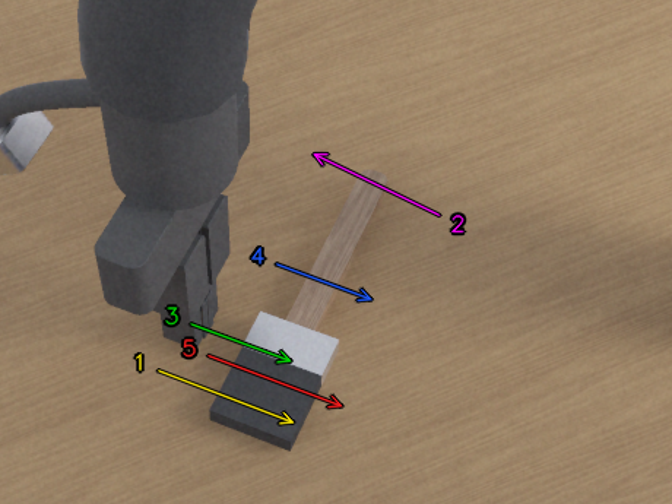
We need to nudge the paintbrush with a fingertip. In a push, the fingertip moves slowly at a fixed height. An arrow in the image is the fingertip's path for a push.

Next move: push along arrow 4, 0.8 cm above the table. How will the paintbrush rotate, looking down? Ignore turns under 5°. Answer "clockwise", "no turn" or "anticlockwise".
clockwise
